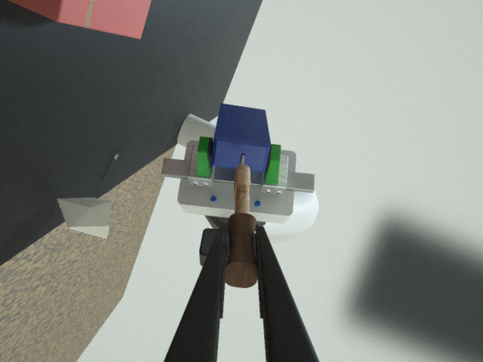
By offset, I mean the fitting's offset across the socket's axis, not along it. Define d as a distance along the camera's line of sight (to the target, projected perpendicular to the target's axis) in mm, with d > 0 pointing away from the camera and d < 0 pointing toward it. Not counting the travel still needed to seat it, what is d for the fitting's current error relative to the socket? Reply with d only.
-4.6
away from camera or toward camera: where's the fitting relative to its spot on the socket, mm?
toward camera, 4.6 mm
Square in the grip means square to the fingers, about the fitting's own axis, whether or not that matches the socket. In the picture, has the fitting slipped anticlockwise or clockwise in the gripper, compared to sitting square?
clockwise
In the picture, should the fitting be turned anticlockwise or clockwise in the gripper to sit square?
anticlockwise
